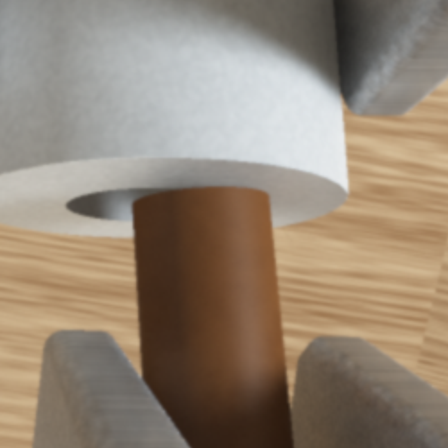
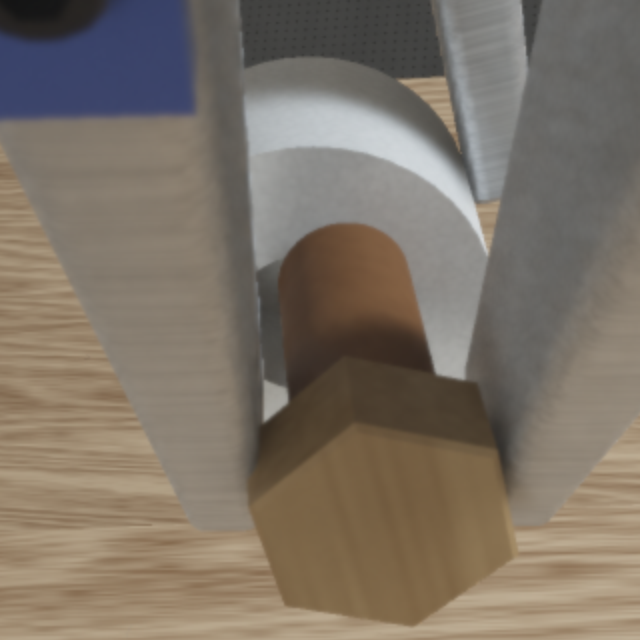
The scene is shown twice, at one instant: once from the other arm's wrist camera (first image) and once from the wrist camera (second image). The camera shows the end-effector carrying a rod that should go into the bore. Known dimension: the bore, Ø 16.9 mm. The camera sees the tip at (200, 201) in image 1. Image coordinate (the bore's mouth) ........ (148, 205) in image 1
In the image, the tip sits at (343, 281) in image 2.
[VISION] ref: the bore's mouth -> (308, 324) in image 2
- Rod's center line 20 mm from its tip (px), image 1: (217, 417)
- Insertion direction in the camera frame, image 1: [0.00, -0.94, 0.33]
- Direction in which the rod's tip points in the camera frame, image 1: [-0.05, -0.94, 0.33]
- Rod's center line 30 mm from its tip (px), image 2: (375, 466)
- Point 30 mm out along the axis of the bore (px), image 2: (315, 515)
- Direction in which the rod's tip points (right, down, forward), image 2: [-0.03, -0.60, 0.80]
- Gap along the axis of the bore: 0.5 mm
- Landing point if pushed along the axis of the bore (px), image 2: (343, 278)
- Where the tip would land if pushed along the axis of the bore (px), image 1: (200, 196)
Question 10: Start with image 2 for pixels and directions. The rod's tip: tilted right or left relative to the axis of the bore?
Left
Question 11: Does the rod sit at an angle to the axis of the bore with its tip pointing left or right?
Left
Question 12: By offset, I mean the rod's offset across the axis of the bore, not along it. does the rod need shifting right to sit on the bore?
no
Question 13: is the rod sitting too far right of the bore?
yes
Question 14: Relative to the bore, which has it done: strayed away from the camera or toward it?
toward
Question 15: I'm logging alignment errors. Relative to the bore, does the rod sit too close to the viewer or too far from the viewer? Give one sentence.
It sits too close to the viewer.
